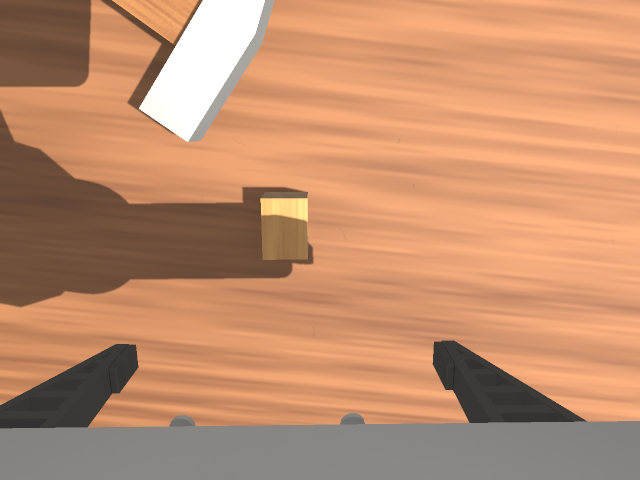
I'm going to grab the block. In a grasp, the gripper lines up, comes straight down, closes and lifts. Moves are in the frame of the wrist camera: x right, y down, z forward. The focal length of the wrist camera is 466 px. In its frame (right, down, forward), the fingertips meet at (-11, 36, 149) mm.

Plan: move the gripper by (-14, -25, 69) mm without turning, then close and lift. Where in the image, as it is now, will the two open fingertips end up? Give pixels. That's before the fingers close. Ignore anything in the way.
(166, 264) and (368, 262)

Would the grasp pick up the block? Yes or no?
No
